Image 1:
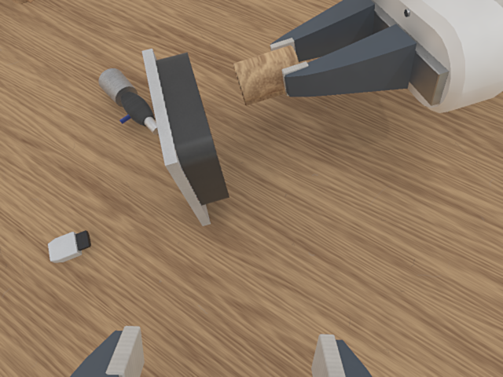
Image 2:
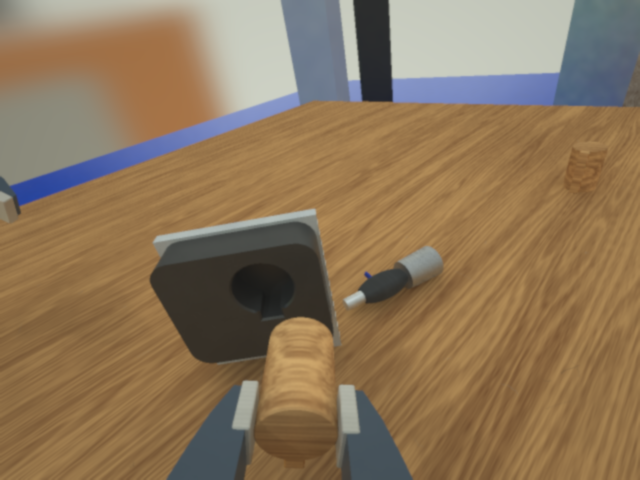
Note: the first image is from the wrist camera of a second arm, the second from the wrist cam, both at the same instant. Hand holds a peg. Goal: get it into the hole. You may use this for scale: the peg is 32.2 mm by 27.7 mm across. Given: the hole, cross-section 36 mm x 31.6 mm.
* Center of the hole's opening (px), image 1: (202, 105)
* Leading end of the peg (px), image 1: (238, 83)
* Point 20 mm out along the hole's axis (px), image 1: (231, 97)
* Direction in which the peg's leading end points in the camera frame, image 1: [-0.96, 0.29, 0.04]
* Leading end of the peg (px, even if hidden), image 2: (301, 341)
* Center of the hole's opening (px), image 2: (262, 290)
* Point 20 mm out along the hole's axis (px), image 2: (258, 319)
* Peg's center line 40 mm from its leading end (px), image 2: (296, 429)
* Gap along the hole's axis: 29.1 mm
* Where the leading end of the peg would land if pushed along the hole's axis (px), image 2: (301, 296)
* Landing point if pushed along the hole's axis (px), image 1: (199, 93)
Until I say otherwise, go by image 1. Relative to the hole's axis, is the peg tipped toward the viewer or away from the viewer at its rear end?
Toward
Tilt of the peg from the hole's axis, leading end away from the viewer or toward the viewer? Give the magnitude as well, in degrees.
Away, 6°
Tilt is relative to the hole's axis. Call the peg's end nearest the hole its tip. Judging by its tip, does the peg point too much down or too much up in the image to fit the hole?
down
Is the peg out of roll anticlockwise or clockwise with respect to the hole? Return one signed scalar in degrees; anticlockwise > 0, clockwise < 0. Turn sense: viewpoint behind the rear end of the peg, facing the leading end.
-14
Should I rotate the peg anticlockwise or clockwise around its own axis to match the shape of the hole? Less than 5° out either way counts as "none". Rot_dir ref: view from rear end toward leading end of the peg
Anticlockwise
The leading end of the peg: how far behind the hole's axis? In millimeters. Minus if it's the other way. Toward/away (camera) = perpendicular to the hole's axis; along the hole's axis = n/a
18.0
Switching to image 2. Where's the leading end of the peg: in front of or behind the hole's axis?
Behind
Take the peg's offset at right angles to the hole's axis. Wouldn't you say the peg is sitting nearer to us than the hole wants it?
No
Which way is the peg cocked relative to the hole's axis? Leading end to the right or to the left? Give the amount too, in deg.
Right, 3°
